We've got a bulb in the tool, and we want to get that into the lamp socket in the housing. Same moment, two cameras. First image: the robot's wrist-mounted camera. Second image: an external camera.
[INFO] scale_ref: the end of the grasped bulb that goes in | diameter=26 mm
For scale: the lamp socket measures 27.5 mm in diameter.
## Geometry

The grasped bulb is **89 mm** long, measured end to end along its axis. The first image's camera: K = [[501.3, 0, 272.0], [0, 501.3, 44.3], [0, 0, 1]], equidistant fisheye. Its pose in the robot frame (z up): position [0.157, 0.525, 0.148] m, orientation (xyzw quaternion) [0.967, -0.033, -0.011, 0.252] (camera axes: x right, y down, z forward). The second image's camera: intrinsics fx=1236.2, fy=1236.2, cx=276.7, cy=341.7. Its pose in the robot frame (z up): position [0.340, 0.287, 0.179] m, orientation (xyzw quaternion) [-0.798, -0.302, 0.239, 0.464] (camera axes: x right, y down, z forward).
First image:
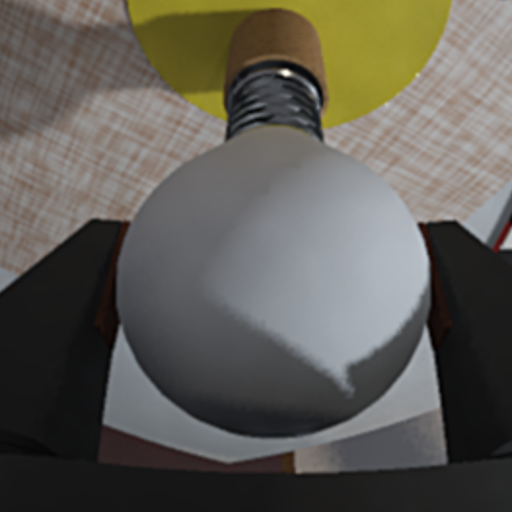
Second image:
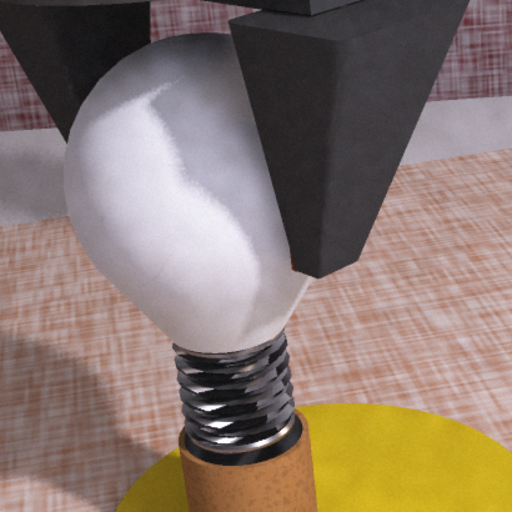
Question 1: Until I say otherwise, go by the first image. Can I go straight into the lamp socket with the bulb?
Yes. It's lined up and straight, so push it straight in.
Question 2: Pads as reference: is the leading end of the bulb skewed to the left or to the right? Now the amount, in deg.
0°
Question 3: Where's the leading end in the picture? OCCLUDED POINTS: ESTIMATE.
(274, 104)
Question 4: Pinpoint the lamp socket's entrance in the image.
(275, 100)
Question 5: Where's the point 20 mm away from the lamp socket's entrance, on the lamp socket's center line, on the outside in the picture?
(275, 146)
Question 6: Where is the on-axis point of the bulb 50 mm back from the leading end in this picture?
(273, 247)
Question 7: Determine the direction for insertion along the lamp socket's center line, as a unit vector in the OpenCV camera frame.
[0.01, -0.49, 0.87]
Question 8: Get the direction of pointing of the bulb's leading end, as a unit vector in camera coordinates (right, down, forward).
[0.01, -0.49, 0.87]
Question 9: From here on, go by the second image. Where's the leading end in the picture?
(241, 425)
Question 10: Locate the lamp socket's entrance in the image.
(243, 432)
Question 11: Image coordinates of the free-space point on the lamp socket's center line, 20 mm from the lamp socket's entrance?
(233, 356)
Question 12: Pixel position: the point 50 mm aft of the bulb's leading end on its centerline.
(213, 223)
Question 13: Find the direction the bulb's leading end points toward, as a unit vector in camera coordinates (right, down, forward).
[0.10, 0.88, 0.46]
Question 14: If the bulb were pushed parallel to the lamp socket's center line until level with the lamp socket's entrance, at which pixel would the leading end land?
(242, 432)
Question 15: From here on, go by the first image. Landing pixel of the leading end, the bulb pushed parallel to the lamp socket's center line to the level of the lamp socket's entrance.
(274, 100)
